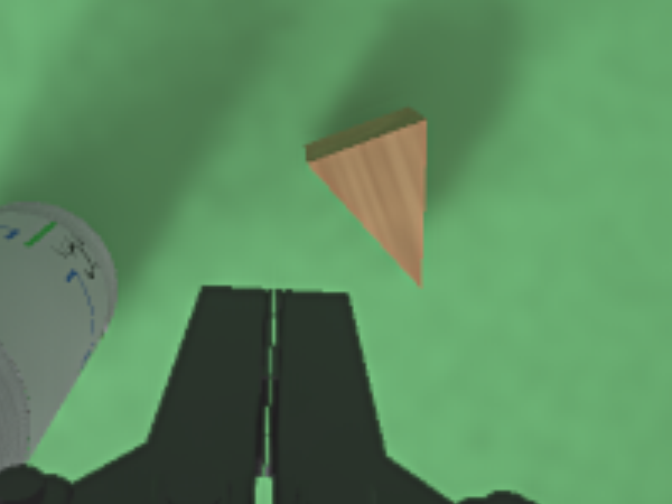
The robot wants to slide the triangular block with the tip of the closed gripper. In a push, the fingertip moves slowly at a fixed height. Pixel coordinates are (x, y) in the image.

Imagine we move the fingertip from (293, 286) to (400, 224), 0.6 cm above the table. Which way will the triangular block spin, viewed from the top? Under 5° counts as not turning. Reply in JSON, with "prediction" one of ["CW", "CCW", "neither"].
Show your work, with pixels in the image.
In the image, it goes mostly right.
The center of mass is at (378, 179). Projected to the push's height, it's at (374, 172).
The push's line passes below the center of mass.
Pushing right, below the center of mass, turns it counterclockwise.
Answer: {"prediction": "CCW"}
